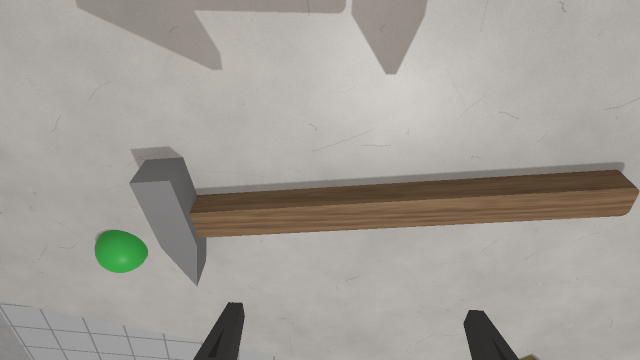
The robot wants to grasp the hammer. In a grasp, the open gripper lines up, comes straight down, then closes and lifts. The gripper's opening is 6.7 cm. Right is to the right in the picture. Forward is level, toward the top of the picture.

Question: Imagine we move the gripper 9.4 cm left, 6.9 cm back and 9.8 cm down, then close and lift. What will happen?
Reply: It's held firmly, and lifts cleanly.

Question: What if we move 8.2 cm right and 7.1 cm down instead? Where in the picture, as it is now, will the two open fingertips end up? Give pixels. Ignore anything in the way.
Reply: (456, 175) and (607, 179)

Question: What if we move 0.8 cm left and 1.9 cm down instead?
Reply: (230, 261) and (426, 267)
